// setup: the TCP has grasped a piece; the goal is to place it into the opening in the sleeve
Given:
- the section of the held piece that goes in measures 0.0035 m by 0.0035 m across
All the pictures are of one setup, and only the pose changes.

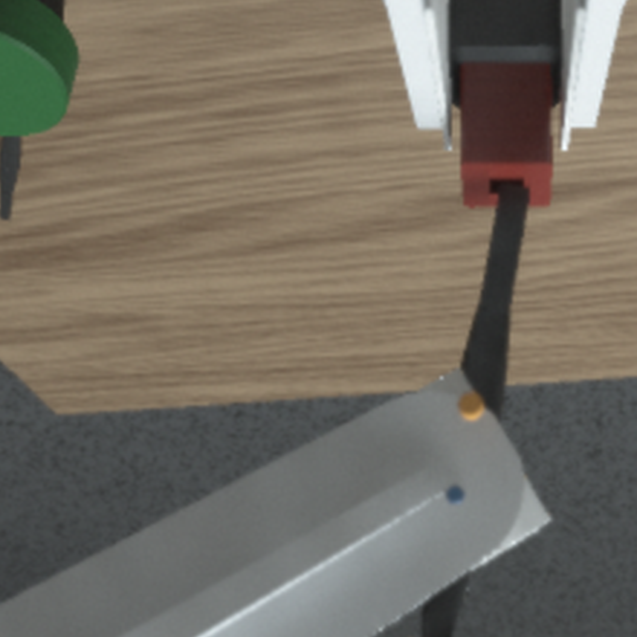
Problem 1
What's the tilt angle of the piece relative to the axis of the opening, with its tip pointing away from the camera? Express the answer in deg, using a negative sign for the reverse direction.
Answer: -6
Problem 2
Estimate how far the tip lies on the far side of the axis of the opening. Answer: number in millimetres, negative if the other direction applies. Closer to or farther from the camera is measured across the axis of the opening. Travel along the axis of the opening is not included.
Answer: -0.1
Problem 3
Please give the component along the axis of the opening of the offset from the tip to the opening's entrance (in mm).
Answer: 0.6 mm

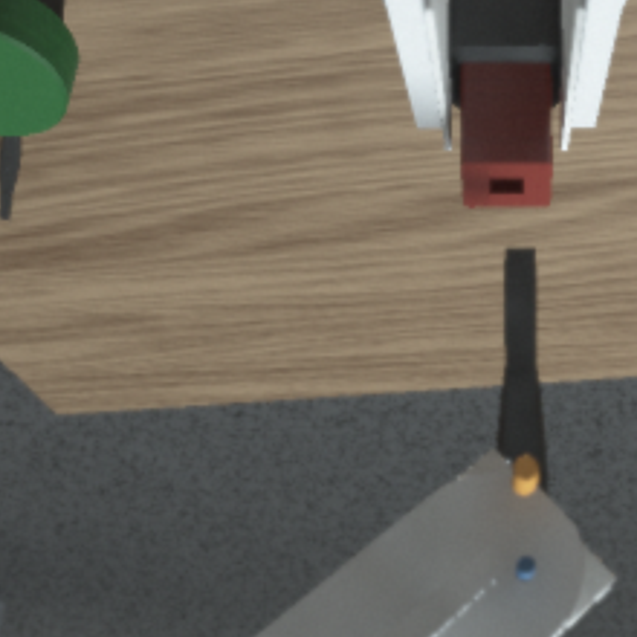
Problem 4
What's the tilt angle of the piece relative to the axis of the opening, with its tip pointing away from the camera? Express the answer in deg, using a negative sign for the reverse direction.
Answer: -1
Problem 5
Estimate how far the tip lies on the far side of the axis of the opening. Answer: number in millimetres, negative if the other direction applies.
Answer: 0.3
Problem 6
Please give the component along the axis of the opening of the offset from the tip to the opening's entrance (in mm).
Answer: 8.5 mm

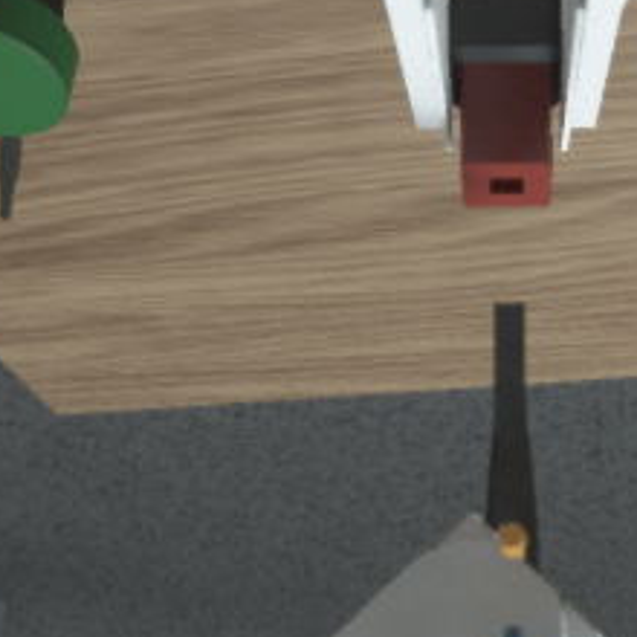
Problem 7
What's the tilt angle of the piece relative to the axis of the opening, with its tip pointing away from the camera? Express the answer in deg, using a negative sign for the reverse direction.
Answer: 0
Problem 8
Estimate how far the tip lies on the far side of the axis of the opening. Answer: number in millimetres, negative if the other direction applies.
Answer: 0.0
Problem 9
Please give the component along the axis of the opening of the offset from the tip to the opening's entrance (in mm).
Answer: 15.4 mm

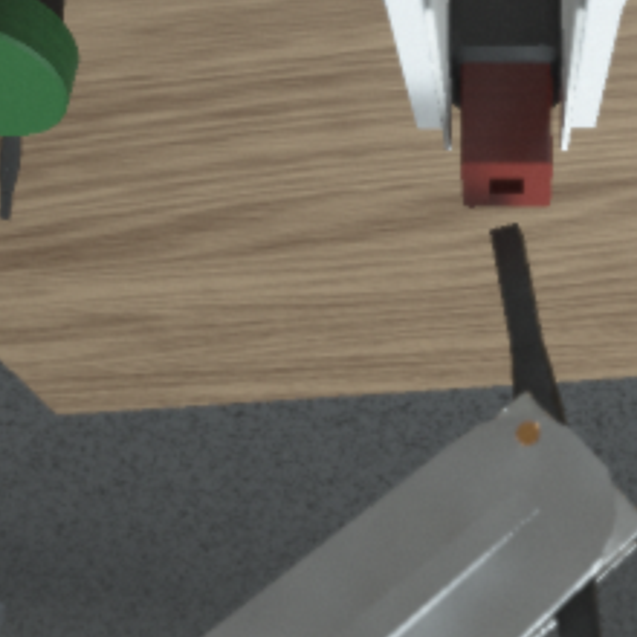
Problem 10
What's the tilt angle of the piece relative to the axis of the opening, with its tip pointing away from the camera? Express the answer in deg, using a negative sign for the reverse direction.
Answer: 0
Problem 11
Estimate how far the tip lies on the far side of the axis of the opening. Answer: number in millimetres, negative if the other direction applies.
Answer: 3.5
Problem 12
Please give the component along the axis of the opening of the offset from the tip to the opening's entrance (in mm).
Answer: 4.2 mm

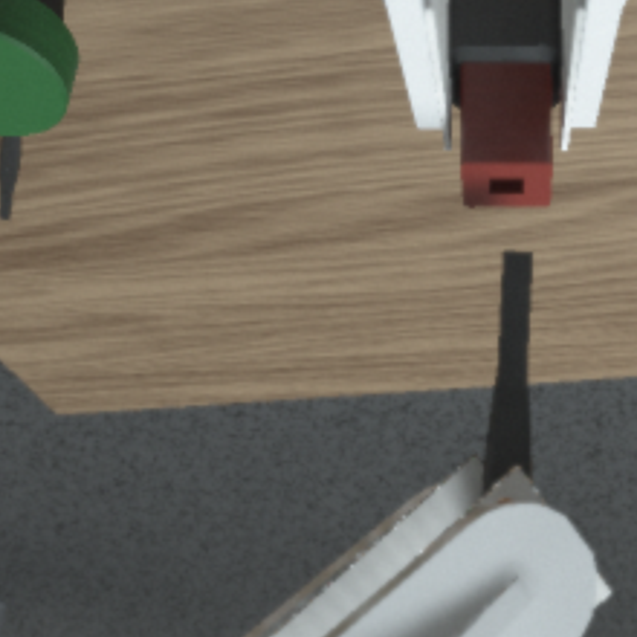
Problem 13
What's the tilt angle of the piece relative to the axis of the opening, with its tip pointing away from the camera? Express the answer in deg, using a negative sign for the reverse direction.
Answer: -21
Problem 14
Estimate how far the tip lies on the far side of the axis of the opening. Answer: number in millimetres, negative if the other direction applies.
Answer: 0.9
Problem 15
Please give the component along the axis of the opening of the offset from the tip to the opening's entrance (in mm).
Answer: 8.1 mm

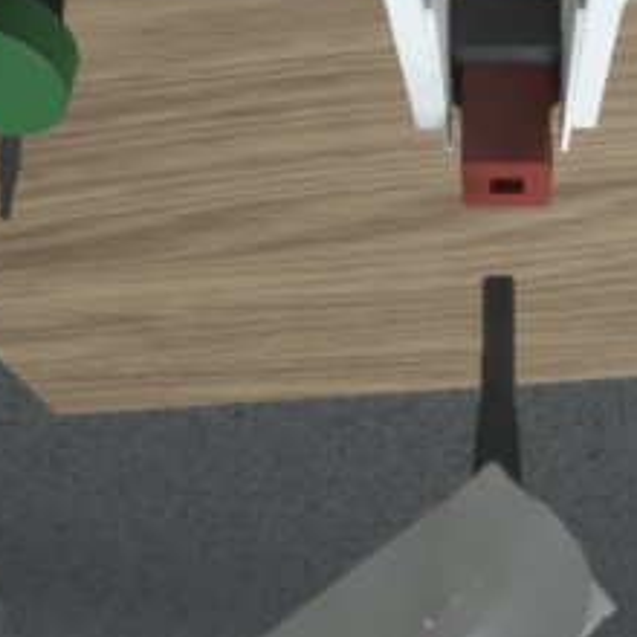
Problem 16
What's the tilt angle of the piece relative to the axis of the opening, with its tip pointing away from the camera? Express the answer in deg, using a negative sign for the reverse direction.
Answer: 0
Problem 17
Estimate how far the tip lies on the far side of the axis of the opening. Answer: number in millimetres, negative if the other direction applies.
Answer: 0.8
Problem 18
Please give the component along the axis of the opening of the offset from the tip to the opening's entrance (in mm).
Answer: 11.8 mm

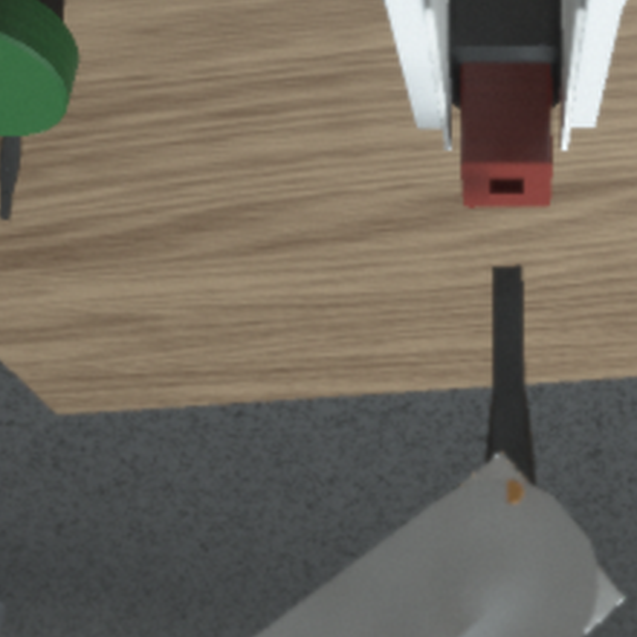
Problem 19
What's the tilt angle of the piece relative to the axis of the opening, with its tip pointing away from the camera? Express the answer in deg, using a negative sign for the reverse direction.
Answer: 0
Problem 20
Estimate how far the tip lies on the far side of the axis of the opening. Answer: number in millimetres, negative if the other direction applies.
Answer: -0.2
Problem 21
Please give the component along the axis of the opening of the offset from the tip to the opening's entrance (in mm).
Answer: 11.1 mm

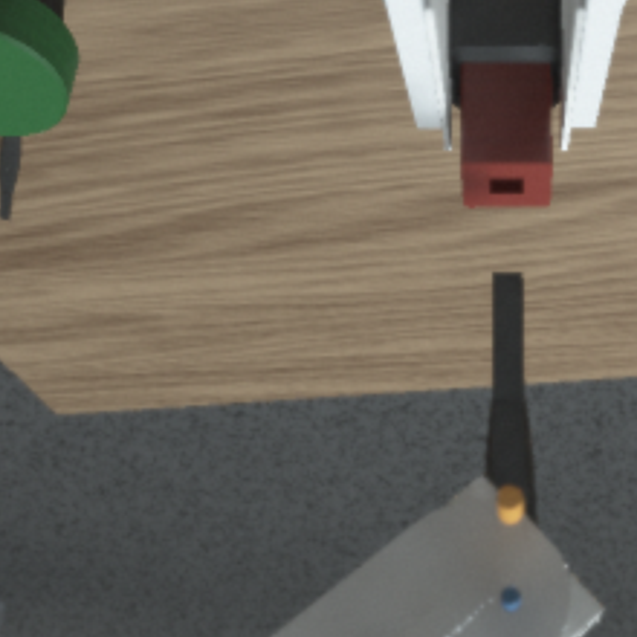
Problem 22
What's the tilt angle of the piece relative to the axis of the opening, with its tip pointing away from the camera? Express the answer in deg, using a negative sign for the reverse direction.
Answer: 0
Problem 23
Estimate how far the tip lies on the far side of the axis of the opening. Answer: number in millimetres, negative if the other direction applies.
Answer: 0.0
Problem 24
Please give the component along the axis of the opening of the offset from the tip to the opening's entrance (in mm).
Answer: 11.7 mm
